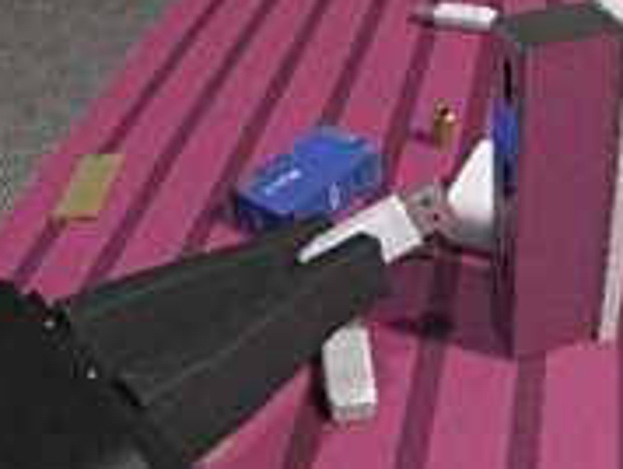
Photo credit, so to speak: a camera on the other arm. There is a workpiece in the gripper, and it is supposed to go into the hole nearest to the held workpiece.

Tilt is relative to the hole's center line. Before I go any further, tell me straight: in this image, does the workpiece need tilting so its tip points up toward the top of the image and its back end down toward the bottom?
No
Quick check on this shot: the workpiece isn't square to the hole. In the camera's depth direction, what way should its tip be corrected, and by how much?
Away from the camera, 13°
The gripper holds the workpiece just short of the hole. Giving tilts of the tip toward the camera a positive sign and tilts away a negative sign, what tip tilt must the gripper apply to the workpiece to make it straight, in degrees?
-13°
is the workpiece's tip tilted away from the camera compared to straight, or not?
no
